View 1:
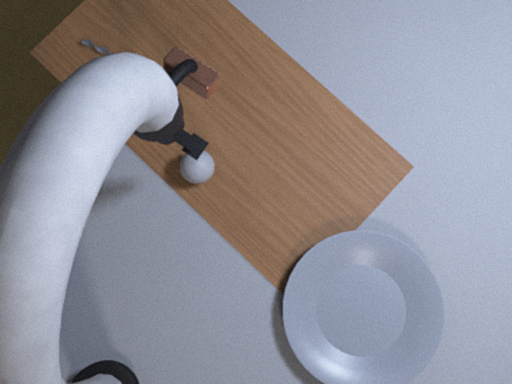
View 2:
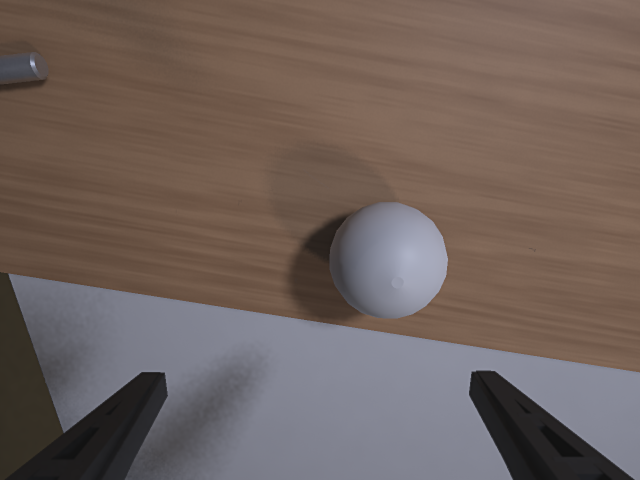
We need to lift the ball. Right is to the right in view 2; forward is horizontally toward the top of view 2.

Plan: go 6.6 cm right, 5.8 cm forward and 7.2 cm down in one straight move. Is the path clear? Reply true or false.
true
